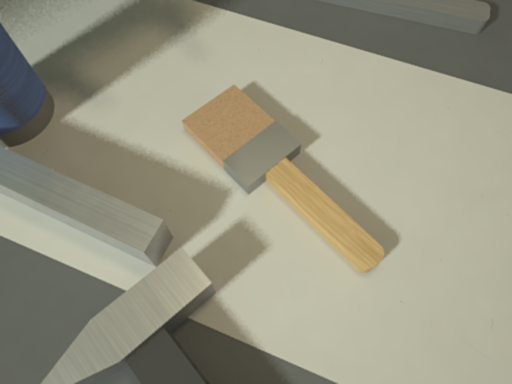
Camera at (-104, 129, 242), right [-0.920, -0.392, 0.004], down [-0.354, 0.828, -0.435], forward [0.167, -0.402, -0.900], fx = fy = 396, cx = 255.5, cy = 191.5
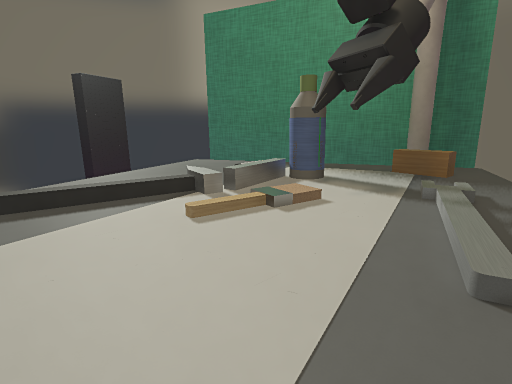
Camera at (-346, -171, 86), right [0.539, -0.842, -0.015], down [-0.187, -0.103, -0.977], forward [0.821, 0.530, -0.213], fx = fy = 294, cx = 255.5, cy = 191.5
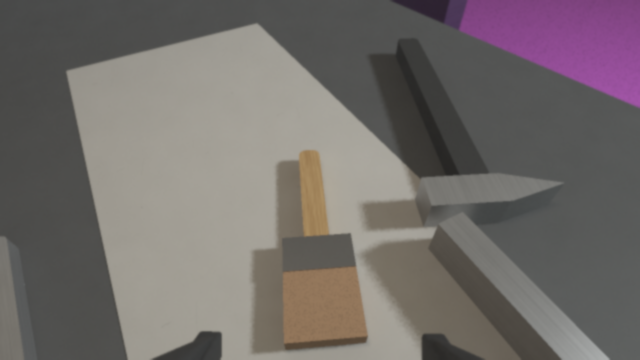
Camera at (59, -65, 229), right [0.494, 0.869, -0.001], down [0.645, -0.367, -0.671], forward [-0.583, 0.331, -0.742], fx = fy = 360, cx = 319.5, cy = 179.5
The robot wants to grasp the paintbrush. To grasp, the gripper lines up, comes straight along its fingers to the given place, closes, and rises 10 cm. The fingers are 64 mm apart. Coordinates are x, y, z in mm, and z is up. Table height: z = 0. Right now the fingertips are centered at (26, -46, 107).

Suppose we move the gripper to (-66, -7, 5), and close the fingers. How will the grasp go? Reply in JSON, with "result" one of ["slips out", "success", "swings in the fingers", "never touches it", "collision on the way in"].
{"result": "collision on the way in"}
